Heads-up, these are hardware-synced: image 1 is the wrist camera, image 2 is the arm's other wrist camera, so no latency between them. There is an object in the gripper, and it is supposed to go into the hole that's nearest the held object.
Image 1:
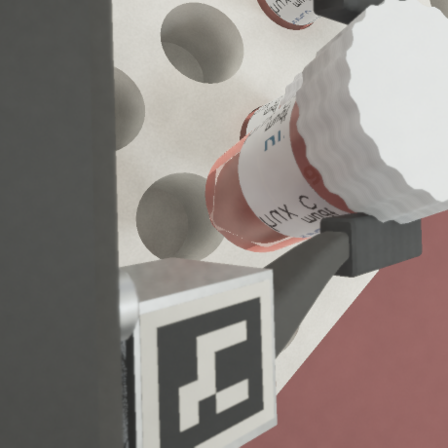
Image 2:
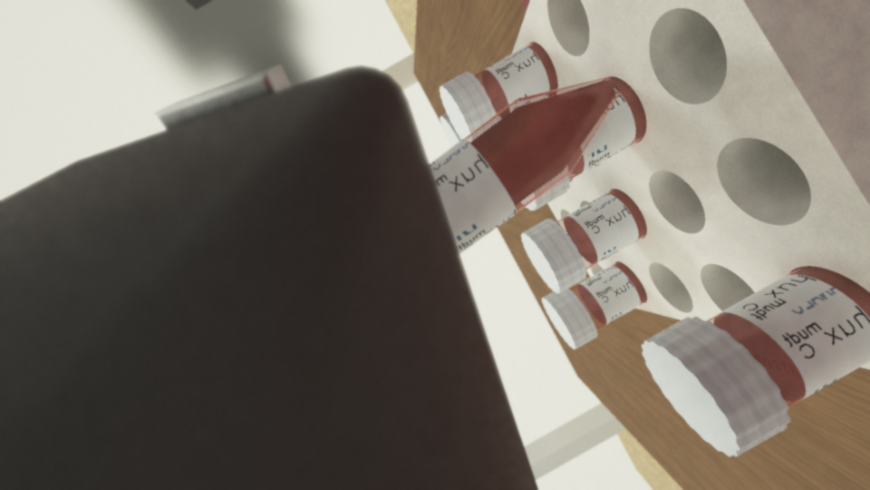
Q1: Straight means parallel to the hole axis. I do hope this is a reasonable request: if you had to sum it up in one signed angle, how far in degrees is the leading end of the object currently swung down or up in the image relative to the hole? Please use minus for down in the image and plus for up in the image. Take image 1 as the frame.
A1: -8°
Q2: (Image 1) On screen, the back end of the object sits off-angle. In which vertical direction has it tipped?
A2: Up
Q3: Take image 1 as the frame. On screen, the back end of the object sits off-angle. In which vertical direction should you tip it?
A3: Down
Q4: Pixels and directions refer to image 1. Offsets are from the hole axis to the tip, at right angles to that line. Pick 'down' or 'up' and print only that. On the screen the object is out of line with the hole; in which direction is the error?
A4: down
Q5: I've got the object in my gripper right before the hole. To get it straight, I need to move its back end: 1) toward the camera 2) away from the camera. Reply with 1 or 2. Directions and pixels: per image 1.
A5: 1
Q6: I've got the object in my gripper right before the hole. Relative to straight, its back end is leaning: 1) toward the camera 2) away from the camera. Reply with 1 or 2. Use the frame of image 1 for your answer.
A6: 2
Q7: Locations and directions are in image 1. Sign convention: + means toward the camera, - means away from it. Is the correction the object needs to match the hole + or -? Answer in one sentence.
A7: The correction is +.
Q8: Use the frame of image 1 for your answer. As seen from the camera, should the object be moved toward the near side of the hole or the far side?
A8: near
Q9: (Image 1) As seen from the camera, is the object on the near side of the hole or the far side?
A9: far
